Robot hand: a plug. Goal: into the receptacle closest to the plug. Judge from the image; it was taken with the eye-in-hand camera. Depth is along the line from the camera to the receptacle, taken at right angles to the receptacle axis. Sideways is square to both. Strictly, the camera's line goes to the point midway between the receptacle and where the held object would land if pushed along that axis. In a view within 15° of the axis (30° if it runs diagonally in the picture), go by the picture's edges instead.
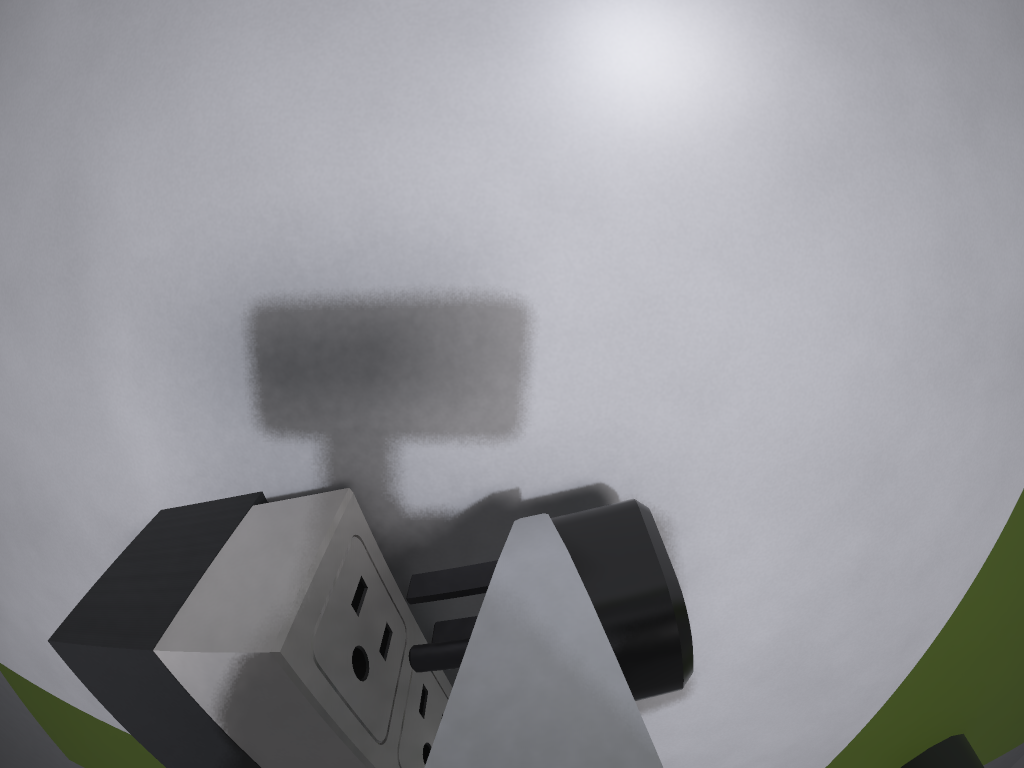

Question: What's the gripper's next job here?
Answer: It's lined up and straight, so push it straight in.
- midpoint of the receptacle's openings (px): [367, 639]
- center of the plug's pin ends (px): [417, 634]
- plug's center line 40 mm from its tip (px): [647, 591]
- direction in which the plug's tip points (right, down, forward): [-0.97, 0.23, 0.09]
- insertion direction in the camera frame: [-0.97, 0.23, 0.09]
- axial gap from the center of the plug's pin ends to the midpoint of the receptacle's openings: 9.8 mm
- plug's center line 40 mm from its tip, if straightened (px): [647, 592]
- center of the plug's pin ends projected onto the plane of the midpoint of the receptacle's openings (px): [367, 639]
